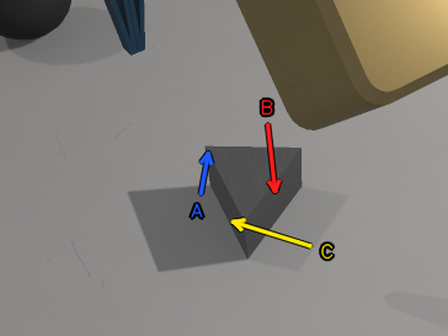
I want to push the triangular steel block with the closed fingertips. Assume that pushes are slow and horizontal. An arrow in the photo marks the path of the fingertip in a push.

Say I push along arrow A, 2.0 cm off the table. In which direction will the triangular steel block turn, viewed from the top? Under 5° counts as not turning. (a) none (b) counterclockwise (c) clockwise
c
